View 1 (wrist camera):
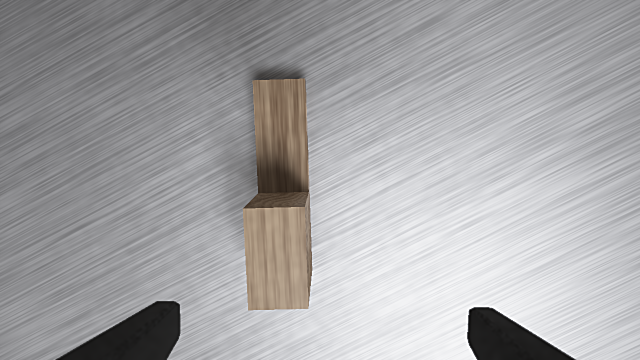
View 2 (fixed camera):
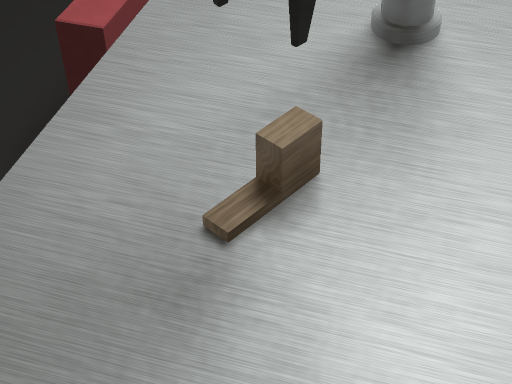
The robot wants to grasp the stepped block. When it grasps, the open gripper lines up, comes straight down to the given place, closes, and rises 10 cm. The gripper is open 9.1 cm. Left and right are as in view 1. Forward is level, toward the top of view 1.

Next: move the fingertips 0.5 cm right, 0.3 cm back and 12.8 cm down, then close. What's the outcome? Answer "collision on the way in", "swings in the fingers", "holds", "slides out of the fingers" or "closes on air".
collision on the way in
